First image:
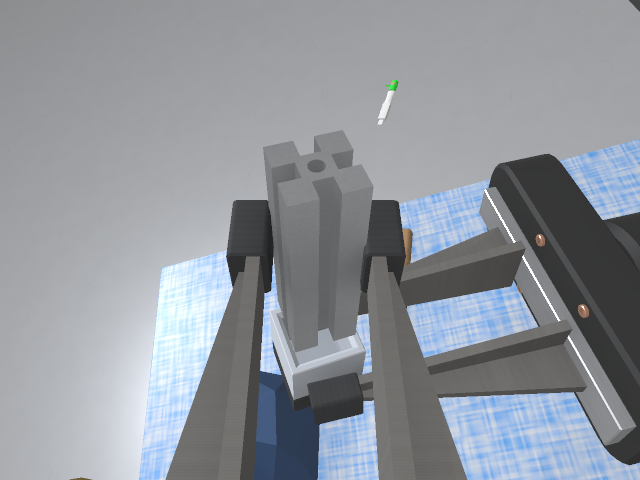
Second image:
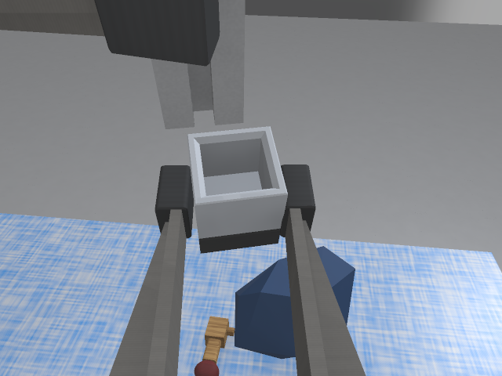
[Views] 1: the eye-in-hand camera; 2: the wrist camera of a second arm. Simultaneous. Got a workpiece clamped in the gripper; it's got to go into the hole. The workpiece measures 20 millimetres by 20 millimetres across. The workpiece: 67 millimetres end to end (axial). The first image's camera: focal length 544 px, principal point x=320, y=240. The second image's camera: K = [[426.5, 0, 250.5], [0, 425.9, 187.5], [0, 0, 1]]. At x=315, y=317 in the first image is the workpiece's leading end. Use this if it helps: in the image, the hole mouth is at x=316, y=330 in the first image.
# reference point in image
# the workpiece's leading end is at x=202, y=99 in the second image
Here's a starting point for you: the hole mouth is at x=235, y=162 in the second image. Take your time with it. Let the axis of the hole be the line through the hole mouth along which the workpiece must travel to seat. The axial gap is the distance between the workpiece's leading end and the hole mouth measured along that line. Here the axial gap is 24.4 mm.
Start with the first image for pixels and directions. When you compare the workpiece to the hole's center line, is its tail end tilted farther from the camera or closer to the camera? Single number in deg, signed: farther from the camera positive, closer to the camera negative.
-1

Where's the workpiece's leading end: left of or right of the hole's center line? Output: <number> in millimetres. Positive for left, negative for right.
0

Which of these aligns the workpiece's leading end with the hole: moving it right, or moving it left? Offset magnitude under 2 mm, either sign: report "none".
none

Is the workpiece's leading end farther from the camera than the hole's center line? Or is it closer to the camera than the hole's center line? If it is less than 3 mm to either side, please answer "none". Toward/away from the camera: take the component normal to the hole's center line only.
closer

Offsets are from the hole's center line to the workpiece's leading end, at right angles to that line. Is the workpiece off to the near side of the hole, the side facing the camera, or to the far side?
near

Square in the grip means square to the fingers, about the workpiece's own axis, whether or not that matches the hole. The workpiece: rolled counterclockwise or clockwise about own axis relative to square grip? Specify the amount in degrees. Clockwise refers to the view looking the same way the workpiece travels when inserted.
counterclockwise, 18 degrees
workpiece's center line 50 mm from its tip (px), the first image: x=316, y=215
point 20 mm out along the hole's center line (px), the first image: x=317, y=300
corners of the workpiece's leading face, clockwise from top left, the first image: x=277, y=300, x=334, y=284, x=355, y=334, x=295, y=352
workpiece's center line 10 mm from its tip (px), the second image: x=199, y=69
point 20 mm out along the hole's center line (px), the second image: x=235, y=117
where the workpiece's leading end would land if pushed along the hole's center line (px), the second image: x=206, y=156
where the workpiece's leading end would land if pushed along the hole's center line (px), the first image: x=315, y=353
